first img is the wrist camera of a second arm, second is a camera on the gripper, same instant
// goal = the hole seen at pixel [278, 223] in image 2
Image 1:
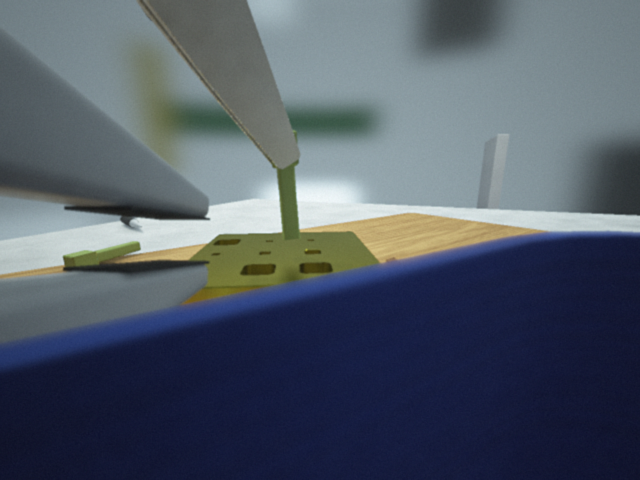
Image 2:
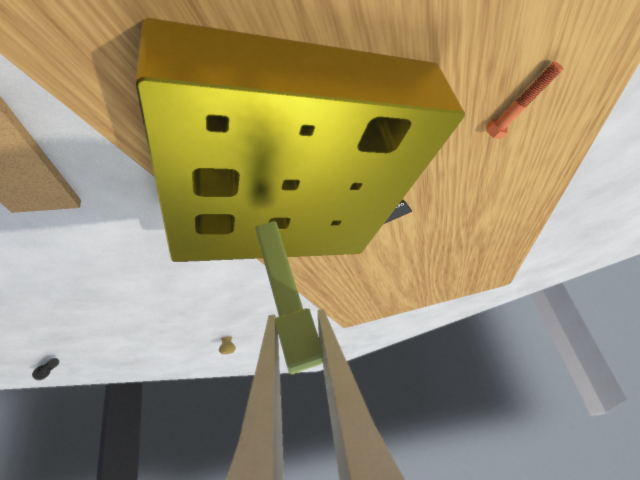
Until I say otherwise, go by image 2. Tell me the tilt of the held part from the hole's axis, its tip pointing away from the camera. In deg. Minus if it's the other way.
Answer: 2

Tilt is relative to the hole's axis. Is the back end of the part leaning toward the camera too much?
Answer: Yes

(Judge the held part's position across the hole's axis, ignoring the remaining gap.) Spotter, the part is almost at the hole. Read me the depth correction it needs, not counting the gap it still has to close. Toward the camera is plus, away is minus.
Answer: -15 mm

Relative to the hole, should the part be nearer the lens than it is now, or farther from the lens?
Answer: Farther

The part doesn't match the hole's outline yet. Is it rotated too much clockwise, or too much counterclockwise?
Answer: It's rotated too much counterclockwise.

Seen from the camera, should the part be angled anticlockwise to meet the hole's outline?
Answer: No

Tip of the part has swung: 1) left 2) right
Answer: 1
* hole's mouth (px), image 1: [312, 251]
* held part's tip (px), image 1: [291, 238]
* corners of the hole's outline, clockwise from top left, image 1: [304, 249], [320, 249], [321, 253], [304, 254]
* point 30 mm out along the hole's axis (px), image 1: [312, 205]
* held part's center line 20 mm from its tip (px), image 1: [288, 205]
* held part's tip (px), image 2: [266, 229]
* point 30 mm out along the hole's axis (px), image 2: [287, 278]
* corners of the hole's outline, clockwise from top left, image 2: [270, 218], [291, 217], [287, 229], [267, 229]
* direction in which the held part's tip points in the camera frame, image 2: [-0.31, -0.82, 0.48]
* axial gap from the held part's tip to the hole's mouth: 11 mm
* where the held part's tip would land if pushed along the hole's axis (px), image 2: [263, 208]
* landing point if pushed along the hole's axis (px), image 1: [291, 256]
